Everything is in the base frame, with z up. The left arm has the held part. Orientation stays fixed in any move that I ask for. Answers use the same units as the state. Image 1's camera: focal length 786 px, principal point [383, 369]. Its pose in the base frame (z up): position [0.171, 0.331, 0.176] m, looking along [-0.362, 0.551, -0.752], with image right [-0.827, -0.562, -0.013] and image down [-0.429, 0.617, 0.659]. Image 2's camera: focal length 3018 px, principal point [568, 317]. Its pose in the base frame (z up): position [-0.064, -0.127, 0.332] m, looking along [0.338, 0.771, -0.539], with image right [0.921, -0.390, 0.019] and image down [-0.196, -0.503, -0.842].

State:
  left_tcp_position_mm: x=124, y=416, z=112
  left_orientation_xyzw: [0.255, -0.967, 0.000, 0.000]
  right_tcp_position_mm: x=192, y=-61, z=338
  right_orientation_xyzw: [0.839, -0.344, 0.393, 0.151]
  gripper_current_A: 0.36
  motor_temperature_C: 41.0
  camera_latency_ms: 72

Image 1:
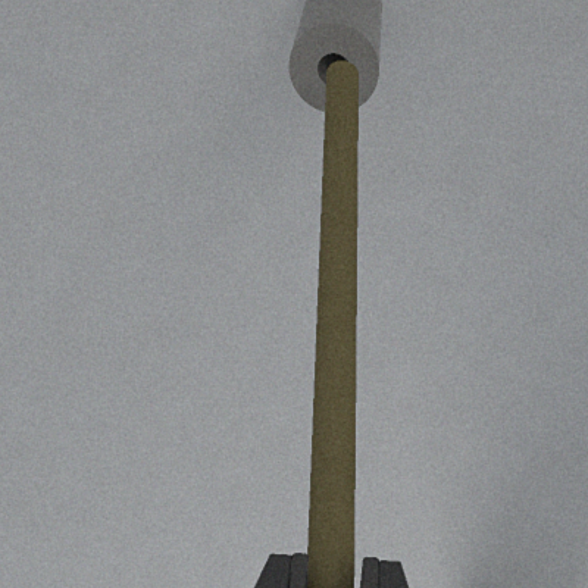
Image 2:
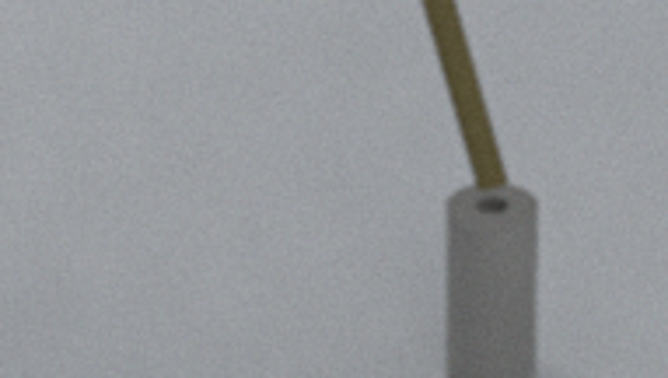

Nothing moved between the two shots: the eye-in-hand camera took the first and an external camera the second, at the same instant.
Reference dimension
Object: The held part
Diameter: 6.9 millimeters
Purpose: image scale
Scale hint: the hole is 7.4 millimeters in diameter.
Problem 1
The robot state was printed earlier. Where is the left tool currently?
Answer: x=124, y=416, z=112
